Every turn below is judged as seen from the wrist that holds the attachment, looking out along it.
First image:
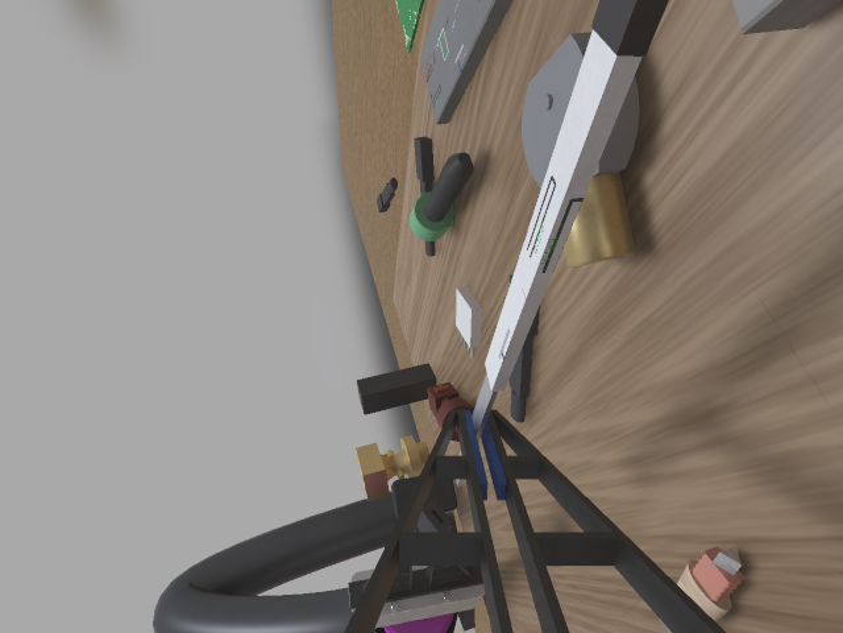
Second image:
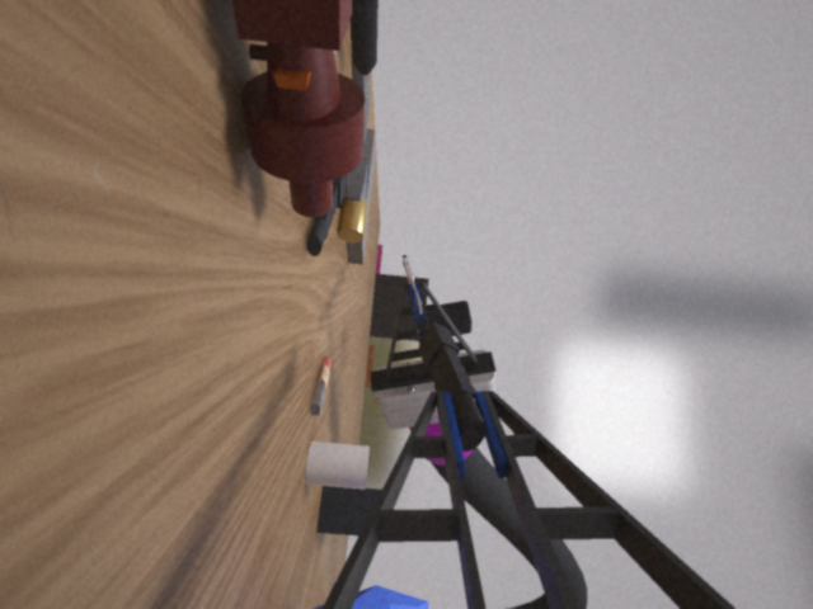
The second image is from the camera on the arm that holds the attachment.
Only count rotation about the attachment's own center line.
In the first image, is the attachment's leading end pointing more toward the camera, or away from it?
Toward
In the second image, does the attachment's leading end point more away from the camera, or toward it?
Away
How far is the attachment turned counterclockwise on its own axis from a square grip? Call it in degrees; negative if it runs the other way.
-29
